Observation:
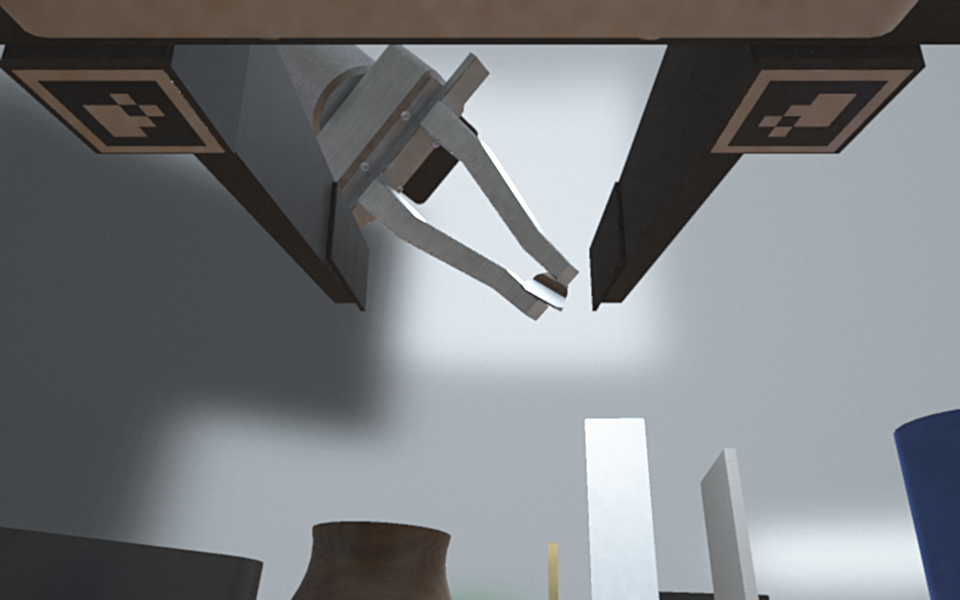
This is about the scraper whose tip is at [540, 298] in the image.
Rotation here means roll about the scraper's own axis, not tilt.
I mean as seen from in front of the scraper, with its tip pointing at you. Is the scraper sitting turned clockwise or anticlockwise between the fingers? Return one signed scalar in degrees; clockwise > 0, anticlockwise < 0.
-11
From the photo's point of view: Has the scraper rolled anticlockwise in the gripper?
Yes
